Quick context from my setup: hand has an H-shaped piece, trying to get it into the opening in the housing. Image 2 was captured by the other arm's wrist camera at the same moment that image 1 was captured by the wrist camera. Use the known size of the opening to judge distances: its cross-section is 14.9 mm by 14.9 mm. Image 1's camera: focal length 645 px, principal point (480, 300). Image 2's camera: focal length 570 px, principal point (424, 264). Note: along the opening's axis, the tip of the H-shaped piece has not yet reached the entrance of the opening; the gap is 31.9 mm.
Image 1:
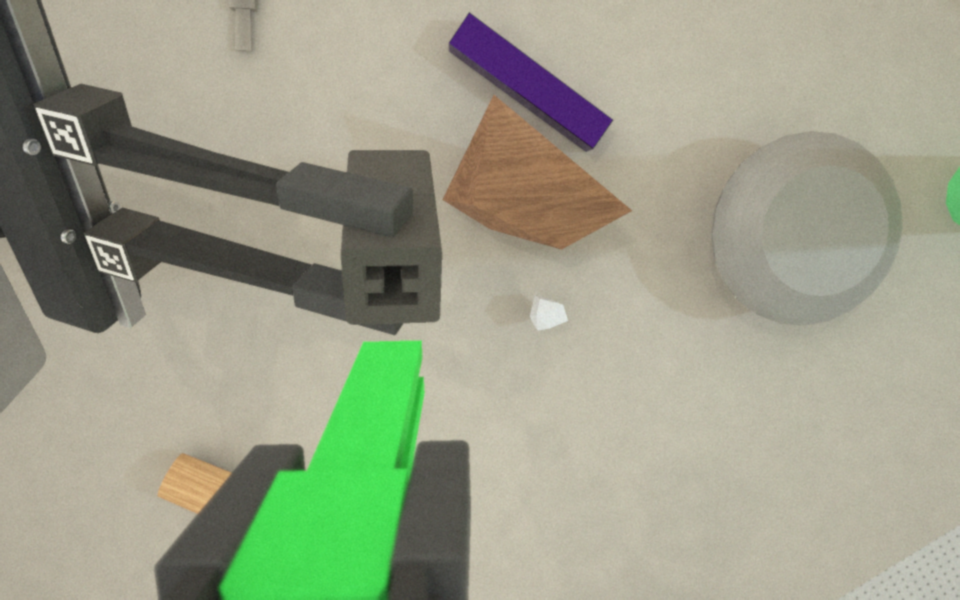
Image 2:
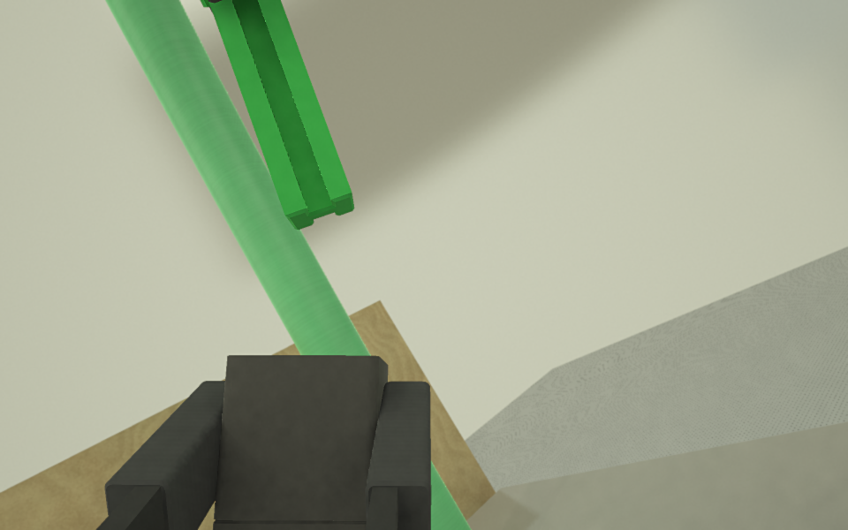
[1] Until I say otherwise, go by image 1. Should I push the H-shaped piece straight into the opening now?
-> Not yet. Tilt the H-shaped piece's rear end 8° right and 21° farther from the camera, pivoting on its tip. Turn it 4° clockwise, as seen from its rear end. Then slide it straight in.
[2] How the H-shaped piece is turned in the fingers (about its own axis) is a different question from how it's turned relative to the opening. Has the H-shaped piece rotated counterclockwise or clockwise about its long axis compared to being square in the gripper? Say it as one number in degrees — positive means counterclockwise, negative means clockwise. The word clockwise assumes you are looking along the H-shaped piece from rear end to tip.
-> 0
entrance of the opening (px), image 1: (392, 287)
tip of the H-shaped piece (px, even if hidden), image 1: (394, 366)
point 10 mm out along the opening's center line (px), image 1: (393, 310)
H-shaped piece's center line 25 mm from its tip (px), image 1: (380, 415)
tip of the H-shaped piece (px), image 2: (323, 214)
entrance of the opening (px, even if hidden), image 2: (315, 360)
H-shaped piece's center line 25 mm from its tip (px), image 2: (285, 111)
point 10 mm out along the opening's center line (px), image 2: (318, 313)
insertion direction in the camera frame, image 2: [0.00, 0.97, -0.24]
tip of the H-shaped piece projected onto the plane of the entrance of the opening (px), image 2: (316, 360)
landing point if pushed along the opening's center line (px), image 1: (392, 287)
